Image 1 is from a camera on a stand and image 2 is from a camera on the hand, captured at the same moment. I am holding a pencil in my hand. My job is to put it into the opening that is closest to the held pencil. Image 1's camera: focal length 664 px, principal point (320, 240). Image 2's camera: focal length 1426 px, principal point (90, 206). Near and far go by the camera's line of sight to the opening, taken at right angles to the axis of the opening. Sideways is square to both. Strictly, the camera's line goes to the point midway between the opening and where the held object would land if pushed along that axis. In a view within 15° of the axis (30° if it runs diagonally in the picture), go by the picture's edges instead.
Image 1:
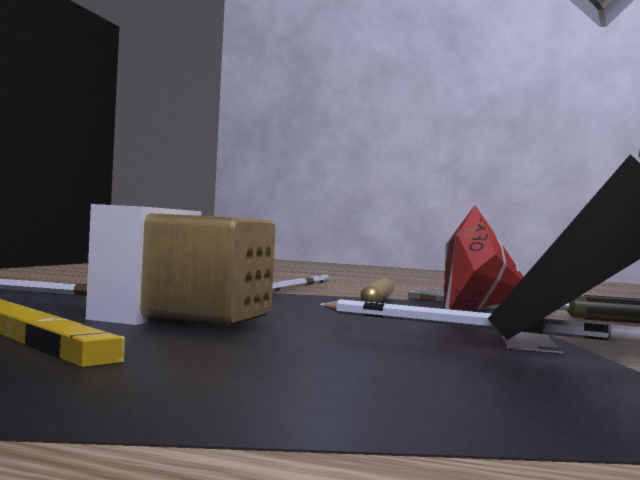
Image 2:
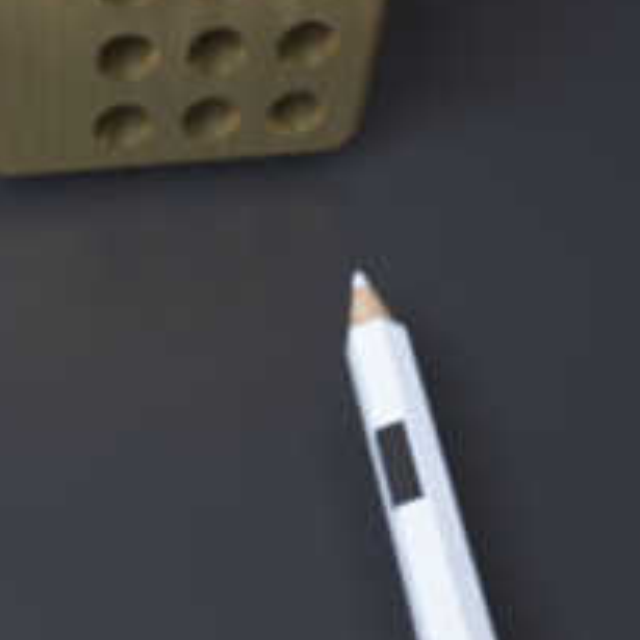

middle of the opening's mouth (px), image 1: (265, 299)
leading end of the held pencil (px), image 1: (320, 304)
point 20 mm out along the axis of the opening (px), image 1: (302, 302)
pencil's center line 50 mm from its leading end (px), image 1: (418, 314)
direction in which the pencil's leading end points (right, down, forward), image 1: [-0.93, -0.05, 0.37]
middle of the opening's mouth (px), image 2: (295, 113)
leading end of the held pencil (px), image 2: (358, 275)
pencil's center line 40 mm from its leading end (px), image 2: (438, 574)
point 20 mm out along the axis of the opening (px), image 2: (333, 220)
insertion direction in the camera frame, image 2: [-0.13, -0.71, 0.69]
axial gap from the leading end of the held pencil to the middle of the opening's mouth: 0.0290 m
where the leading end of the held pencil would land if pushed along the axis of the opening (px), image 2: (300, 114)
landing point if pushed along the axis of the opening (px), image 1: (266, 299)
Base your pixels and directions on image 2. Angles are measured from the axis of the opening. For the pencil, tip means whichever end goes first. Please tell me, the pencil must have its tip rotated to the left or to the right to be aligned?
To the left.
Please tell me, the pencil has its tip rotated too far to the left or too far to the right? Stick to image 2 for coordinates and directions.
Too far to the right.
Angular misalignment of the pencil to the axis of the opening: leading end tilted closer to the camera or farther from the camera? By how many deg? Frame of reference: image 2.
farther, 1 deg
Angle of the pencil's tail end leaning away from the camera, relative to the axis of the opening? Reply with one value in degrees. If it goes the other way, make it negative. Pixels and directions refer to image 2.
-1
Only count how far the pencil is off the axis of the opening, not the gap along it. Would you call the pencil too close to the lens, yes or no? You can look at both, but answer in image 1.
No
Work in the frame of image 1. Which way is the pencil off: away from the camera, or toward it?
away
